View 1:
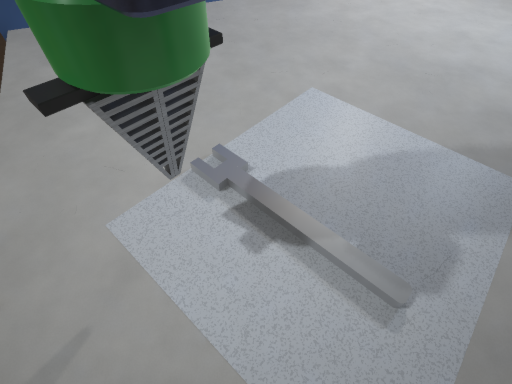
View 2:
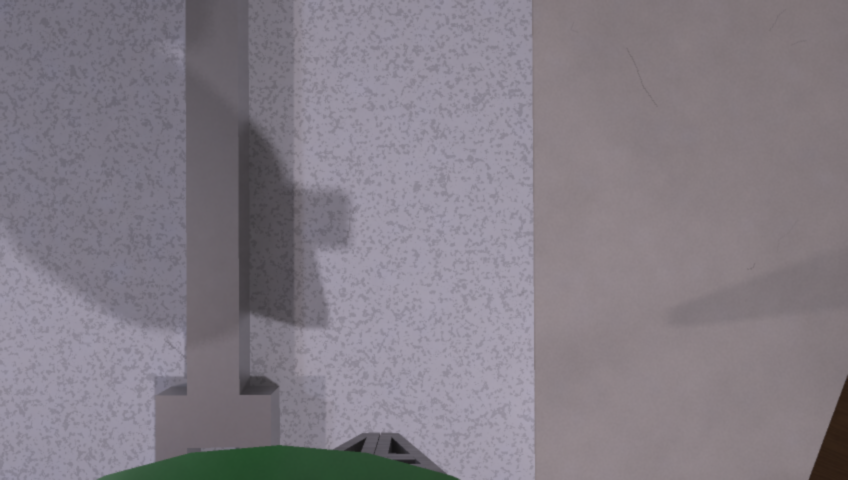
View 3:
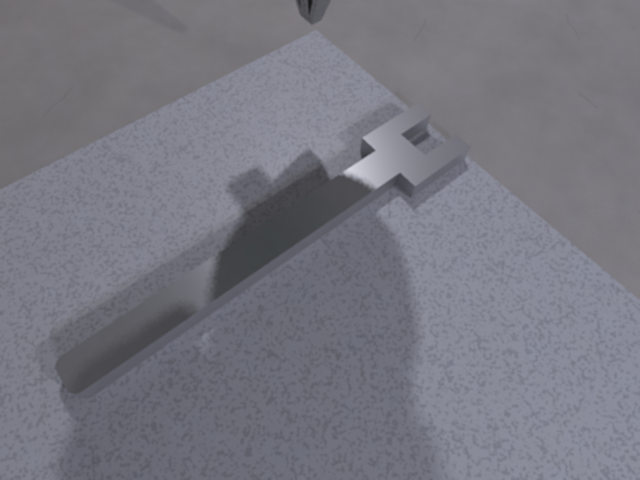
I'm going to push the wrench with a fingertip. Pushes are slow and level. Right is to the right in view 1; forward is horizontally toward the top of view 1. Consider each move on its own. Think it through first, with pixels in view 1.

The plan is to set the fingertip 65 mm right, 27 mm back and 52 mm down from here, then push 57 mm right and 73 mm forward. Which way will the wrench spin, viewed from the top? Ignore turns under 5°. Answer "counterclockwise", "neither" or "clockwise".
Center of mass: (278, 208)
Path: (261, 243) to (318, 177)
Looking along the push, its line passes 9 mm right of the center of mass.
Pushing on the right turns it counterclockwise.
Answer: counterclockwise

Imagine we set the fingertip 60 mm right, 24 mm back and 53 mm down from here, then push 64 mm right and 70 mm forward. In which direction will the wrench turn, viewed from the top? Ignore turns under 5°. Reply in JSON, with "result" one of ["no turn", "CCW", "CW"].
Center of mass: (278, 208)
Path: (255, 241) to (320, 178)
Looking along the push, its line passes 7 mm right of the center of mass.
Pushing on the right turns it counterclockwise.
Answer: {"result": "CCW"}

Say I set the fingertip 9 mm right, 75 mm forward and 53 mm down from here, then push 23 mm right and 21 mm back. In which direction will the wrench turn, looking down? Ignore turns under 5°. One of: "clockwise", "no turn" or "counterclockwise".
Center of mass: (278, 208)
Path: (205, 156) to (226, 171)
The line of the push goes through the center of mass.
That leaves almost no lever to turn it.
Answer: no turn

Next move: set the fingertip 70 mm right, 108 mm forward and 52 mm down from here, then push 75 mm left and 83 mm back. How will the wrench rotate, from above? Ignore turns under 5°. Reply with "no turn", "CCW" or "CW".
Center of mass: (278, 208)
Path: (264, 136) to (185, 193)
Looking along the push, its line passes 75 mm right of the center of mass.
Pushing on the right turns it counterclockwise.
Answer: CCW
